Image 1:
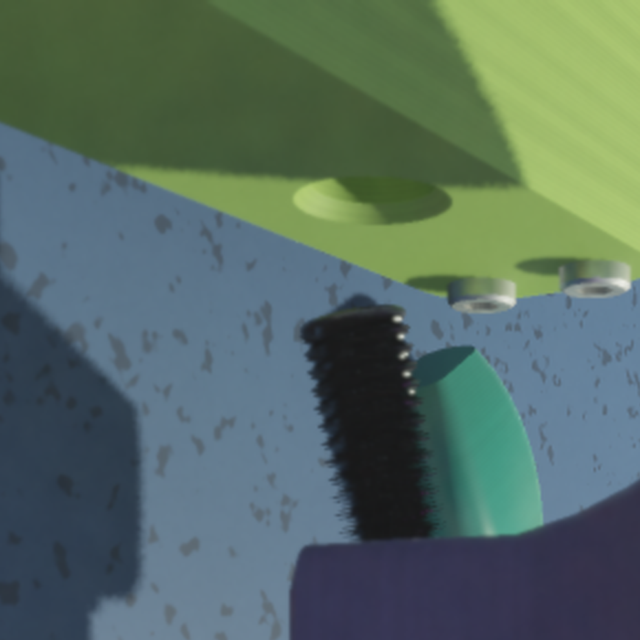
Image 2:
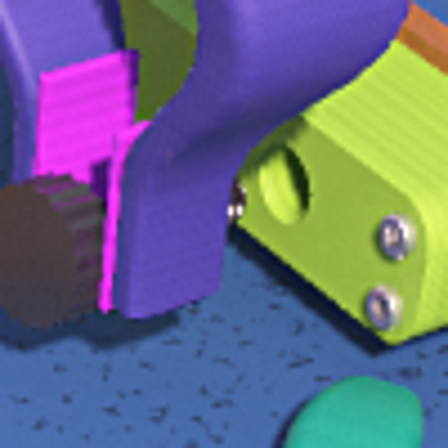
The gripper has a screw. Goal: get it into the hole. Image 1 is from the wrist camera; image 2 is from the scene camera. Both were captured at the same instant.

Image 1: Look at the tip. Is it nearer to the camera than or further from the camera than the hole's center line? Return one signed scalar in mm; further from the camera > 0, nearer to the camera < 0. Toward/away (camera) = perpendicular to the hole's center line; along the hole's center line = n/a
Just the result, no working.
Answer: -1.5

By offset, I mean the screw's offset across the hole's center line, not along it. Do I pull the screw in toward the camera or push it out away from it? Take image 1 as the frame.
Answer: Push it out away from the camera, 1.5 mm.

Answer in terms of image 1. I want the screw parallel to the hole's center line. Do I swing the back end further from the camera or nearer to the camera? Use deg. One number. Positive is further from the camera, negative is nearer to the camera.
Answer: -3

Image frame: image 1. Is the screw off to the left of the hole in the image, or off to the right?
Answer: It's off to the left.

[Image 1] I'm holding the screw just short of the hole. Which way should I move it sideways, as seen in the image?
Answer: Right.

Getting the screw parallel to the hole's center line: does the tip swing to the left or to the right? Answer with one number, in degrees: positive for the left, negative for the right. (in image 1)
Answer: -11

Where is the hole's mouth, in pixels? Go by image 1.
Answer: (373, 201)

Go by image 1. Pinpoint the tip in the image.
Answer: (352, 317)

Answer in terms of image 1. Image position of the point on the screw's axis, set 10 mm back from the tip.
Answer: (379, 456)

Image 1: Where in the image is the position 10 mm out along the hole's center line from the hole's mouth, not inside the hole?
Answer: (373, 340)

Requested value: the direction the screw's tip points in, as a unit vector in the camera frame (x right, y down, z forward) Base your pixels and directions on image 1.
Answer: [-0.19, -0.98, -0.07]

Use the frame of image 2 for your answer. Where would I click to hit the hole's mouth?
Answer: (284, 184)

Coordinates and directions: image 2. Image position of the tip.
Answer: (226, 195)

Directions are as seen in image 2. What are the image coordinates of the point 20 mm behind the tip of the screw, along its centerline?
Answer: (127, 226)

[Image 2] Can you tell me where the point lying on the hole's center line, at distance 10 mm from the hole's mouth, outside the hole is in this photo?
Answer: (228, 202)

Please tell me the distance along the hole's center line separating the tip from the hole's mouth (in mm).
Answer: 8.7

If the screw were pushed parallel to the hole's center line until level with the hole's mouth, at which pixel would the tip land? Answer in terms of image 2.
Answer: (275, 180)

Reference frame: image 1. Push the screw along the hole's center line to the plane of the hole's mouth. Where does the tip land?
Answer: (352, 195)
